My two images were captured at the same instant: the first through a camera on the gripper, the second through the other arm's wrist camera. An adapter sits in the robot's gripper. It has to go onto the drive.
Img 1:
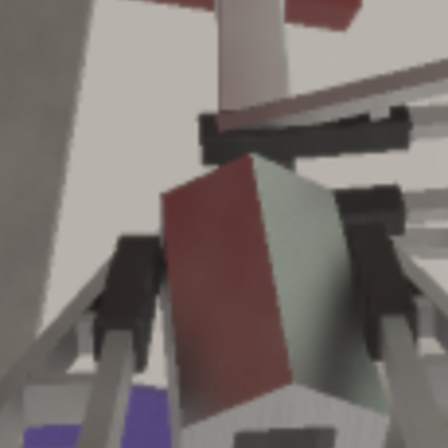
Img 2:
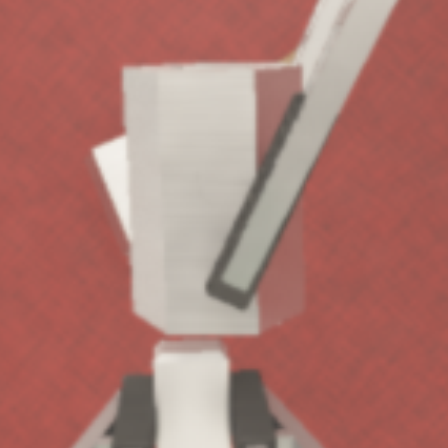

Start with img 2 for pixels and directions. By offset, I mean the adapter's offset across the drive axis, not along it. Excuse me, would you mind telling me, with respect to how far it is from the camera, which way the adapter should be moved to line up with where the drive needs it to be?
Nearer the camera
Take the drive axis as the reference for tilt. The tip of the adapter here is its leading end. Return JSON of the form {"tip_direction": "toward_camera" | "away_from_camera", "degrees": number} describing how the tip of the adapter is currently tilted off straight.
{"tip_direction": "away_from_camera", "degrees": 5}
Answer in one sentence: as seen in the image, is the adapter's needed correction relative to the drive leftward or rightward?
Its needed correction is leftward.
